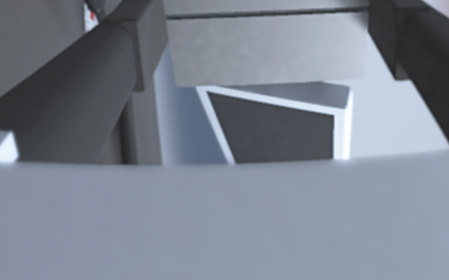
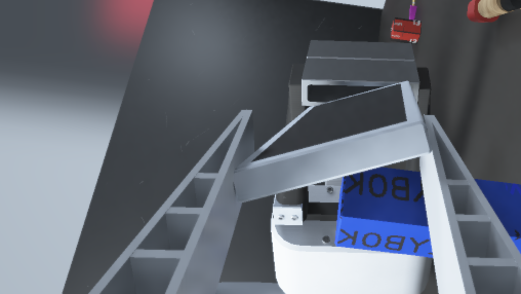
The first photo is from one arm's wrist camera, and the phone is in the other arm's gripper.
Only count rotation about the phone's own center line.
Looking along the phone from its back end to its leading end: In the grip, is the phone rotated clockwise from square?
No

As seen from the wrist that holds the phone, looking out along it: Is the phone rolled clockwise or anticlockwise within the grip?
Anticlockwise

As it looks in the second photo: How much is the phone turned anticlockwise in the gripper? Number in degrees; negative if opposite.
17
